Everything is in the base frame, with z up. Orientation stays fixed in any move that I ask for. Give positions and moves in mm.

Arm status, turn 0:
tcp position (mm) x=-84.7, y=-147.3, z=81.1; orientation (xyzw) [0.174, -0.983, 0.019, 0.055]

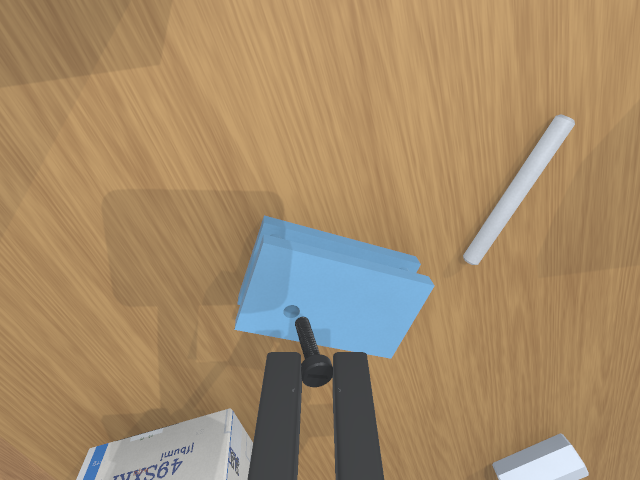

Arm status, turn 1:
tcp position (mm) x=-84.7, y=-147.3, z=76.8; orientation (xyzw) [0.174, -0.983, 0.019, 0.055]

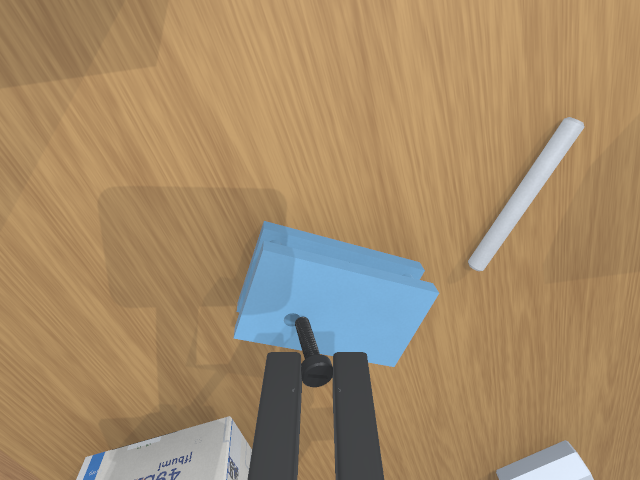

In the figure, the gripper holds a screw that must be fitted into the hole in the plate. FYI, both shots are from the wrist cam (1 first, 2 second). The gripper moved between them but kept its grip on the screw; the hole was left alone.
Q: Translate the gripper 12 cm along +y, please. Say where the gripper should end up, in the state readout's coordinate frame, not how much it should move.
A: x=-84.7, y=-27.3, z=76.8
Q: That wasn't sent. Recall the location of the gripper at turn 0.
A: x=-84.7, y=-147.3, z=81.1
